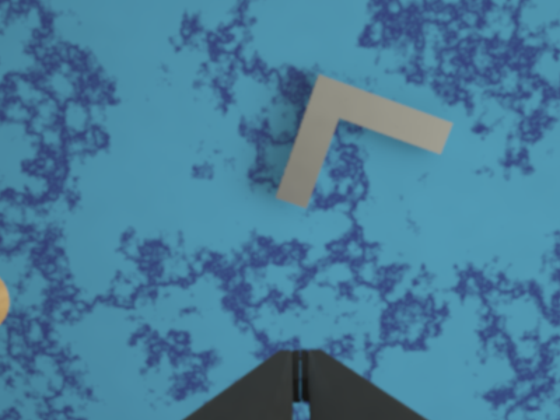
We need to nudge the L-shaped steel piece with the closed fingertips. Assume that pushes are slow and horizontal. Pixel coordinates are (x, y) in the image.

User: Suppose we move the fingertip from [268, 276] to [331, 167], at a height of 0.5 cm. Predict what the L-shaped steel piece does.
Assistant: It slides along with almost no turn.
